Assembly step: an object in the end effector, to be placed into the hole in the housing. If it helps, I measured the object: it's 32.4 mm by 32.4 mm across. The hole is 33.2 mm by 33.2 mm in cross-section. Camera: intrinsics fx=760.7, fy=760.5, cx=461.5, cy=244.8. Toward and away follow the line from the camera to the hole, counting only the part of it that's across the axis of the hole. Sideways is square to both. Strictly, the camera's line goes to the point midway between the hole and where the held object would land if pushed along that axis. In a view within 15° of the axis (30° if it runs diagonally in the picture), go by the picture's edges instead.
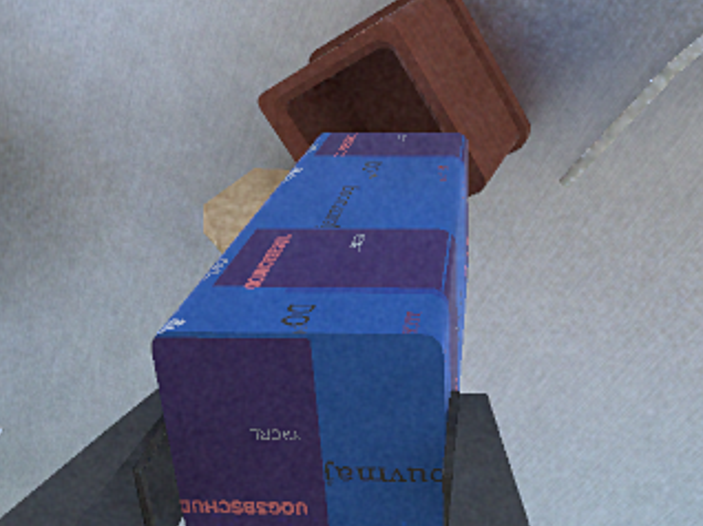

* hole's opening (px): (368, 142)
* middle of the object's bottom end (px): (394, 204)
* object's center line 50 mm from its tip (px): (358, 309)
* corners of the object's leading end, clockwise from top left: (316, 132), (467, 132), (468, 271), (328, 270)
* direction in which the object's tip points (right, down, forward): [0.04, -0.39, 0.92]
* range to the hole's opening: 17.6 cm
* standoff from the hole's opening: 9.0 mm
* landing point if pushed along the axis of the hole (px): (410, 186)
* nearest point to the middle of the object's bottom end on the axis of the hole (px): (351, 158)

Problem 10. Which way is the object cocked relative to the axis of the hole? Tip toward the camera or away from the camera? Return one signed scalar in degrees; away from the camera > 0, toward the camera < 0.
+18

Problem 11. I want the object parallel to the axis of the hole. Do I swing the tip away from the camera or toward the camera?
toward

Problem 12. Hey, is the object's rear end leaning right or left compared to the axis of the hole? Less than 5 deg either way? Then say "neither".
right

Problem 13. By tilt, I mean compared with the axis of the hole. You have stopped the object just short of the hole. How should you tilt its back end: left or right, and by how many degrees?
Left, 6°

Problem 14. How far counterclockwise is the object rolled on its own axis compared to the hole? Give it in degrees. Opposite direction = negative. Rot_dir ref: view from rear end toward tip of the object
-30

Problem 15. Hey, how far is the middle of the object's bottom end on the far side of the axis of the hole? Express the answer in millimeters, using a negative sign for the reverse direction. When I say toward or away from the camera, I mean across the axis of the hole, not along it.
+0.7
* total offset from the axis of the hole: 13.8 mm
